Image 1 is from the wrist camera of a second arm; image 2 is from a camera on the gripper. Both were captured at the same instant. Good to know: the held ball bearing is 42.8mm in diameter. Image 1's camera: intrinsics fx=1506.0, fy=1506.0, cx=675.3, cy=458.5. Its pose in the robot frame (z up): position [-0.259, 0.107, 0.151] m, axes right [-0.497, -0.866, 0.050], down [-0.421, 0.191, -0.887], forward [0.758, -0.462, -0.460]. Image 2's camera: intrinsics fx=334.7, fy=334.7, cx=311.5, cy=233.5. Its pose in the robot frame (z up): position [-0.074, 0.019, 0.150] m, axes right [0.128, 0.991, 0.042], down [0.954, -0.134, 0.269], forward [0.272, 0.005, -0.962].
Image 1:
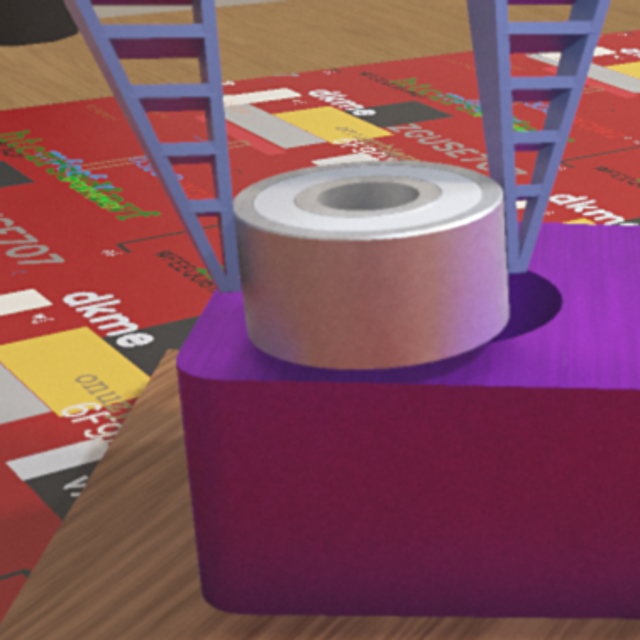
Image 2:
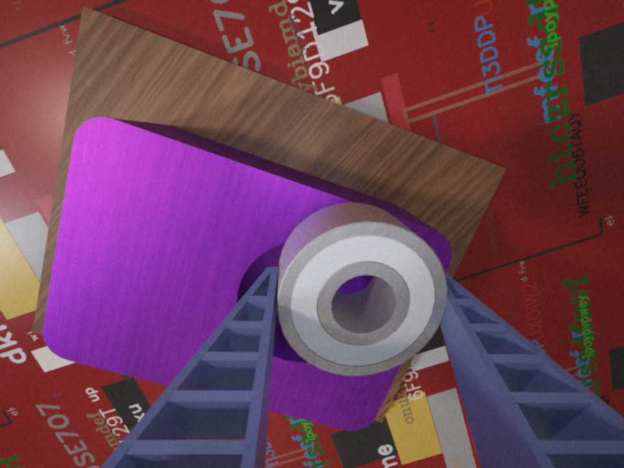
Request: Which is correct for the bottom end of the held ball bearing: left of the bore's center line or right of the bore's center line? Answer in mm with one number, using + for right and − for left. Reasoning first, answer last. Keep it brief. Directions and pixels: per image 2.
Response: Leading end at (348,270), bore at (304,304)
Gap along the axis ≈ 2.5 mm
Pushed straight in, it lands at (347,267)
Its miss has a component of 48.5 px right
Scale that way ≈ 3.14 px/mm
Offset = 48.5 / 3.14 = 15.4 mm
Answer: 15.4
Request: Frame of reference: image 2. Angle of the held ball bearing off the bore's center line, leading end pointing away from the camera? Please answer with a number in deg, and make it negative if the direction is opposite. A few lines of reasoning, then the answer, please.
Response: If it were straight, the held ball bearing would be seen about 23° from end-on
It's seen about 26° from end-on
Its tail end leans 26 - 23 = 3° away from the camera, so its leading end points towards the camera
Answer: -3
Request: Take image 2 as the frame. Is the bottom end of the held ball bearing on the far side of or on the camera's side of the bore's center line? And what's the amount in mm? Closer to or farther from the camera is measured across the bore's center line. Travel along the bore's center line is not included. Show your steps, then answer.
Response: Image 2: leading end at (348,270), bore at (304,304)
Image 1: leading end at (379,318), bore at (439,298)
Let g be the gap along the axis, d the offset away from image 2's camera, and s the offset to the right in image 2
s ≈ 15.5 mm
In image 2 it looks -9.4 mm out along the axis: 0.46 g + 0.88 d - 0.13 s = -9.4
In image 1 it looks -3.2 mm out along the axis: 0.93 g + 0.33 d - 0.15 s = -3.2
Solving: g = 2.5 mm, d = -9.7 mm
Answer: 9.7 mm to the camera's side
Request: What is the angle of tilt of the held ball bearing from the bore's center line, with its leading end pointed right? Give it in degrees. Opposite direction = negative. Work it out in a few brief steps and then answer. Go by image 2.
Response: Leading end at (348,270)
20 mm back along its center line: (362,303)
If it were straight, that would be at (360,300)
The difference has a component of 2.5 px right
At about 4.0 px/mm, that's 2.5 / 4.0 = 0.6 mm
Its tail end leans asin(0.6 / 20) = 2° that way, so its leading end points left
Answer: -2
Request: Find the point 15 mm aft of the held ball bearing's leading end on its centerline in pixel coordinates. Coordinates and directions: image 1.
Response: (372,232)
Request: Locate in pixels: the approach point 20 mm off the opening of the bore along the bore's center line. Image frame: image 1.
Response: (437,189)
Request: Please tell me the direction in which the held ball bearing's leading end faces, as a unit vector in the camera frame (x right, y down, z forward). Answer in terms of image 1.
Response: [0.00, 0.89, 0.45]
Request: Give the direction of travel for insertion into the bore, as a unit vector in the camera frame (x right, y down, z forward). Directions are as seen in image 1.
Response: [-0.05, 0.89, 0.46]
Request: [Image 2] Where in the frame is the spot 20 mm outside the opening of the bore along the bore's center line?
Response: (306,339)
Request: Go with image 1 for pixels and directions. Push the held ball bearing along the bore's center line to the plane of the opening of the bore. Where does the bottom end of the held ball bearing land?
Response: (380,332)
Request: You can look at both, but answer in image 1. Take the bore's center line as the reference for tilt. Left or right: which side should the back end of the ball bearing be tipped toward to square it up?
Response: Right
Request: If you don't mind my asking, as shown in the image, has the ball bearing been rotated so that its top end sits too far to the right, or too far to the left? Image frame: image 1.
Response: Its top end sits 2° too far to the left.
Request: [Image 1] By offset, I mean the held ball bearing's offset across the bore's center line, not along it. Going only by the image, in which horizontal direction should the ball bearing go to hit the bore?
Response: Rightward
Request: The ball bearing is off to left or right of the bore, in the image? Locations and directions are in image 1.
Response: Left
